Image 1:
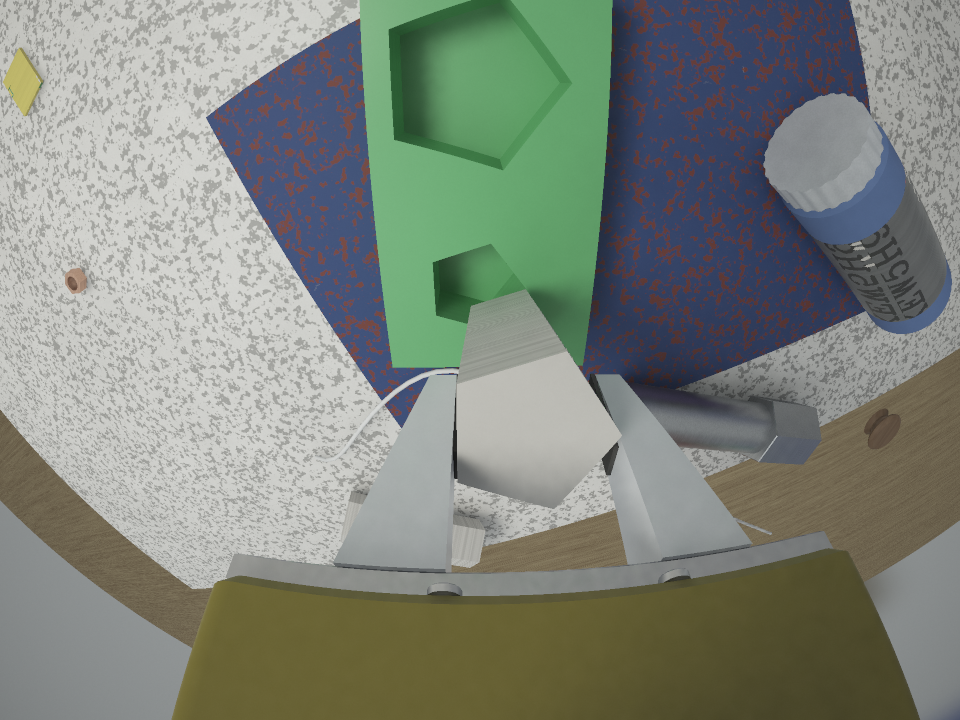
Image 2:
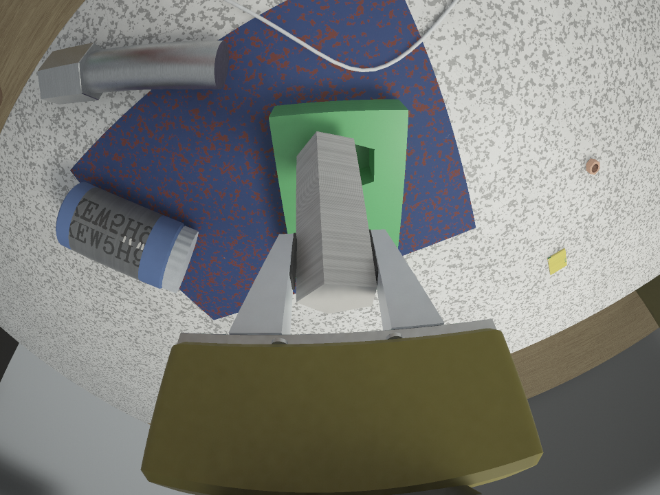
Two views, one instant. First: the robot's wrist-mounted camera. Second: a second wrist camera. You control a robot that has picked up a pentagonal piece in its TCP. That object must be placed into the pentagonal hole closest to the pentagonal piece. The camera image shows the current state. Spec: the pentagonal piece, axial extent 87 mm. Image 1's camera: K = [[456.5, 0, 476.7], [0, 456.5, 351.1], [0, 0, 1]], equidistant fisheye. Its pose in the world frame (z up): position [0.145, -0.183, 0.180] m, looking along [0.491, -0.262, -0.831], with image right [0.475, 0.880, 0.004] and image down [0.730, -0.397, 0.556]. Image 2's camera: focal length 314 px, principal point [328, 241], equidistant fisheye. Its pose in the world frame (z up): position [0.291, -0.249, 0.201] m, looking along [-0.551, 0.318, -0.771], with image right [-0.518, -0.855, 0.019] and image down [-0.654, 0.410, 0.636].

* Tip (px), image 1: [509, 334]
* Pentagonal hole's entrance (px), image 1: [475, 289]
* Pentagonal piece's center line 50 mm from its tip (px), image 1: [519, 376]
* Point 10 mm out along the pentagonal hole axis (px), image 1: [475, 301]
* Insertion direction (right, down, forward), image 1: [0.00, -0.56, 0.83]
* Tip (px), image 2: [328, 154]
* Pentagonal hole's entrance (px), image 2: [349, 166]
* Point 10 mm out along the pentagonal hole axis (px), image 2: [350, 174]
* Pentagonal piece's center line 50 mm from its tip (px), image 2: [333, 226]
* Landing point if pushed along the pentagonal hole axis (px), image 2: [327, 147]
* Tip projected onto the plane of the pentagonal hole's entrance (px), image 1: [508, 320]
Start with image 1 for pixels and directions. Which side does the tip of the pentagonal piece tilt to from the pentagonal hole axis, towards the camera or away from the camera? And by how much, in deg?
Away, 19°
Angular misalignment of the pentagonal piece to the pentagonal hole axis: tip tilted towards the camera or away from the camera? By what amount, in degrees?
Away, 19°
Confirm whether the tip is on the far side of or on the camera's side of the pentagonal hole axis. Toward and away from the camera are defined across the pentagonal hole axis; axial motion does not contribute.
Far side
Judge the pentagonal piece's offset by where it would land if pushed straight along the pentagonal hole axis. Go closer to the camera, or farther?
Closer.
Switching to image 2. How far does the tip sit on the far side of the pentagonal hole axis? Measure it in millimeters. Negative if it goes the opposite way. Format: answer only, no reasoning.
-14.6
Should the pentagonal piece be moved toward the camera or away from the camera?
away from the camera
